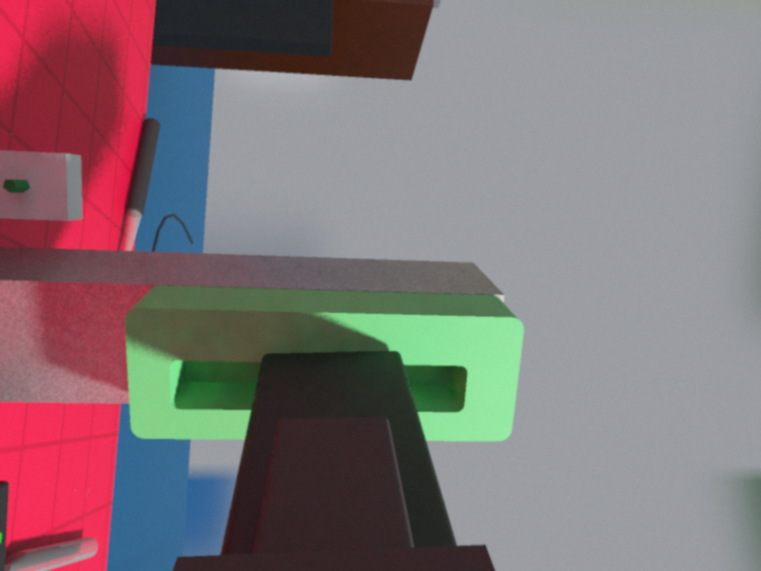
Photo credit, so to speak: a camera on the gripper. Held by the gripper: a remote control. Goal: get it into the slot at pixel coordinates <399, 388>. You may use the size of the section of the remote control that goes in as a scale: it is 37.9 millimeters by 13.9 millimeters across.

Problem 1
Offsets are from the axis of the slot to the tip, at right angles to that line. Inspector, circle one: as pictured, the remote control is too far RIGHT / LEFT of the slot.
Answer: Left

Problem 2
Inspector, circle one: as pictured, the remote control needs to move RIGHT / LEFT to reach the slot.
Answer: Right

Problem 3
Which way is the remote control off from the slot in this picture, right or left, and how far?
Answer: Left, 18 mm

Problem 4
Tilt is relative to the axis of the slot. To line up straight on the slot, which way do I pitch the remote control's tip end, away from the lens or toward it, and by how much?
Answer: Away from the lens, 2°

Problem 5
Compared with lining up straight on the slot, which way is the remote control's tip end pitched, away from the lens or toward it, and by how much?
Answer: Toward the lens, 2°

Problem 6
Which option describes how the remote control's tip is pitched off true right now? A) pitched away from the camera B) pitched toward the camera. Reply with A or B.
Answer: B

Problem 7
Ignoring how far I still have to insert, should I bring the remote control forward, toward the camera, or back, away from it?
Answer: I should bring it back.

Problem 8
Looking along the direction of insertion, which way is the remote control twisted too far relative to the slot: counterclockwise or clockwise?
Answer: counterclockwise

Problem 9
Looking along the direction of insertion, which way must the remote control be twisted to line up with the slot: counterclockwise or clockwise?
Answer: clockwise
